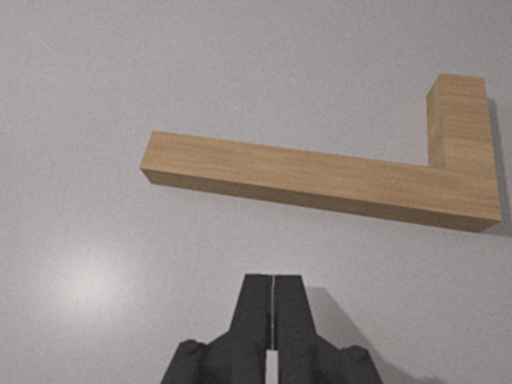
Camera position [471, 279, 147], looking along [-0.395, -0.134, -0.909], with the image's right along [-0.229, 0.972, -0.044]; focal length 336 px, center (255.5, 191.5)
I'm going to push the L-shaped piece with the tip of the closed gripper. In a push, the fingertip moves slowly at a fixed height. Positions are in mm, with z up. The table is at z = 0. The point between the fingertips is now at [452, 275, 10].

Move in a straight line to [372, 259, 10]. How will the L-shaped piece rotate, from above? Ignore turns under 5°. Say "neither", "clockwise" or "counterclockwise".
clockwise

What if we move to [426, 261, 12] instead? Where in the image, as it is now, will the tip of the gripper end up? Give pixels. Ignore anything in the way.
[251, 221]

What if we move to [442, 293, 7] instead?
[319, 278]
